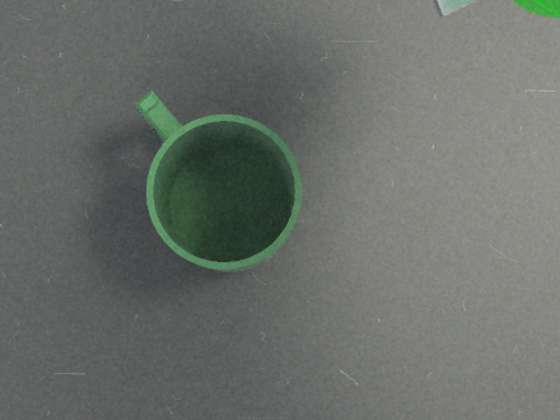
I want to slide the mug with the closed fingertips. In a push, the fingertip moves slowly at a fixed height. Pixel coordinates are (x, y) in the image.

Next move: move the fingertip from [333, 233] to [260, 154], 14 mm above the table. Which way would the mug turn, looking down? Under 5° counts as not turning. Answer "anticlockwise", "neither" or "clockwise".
anticlockwise
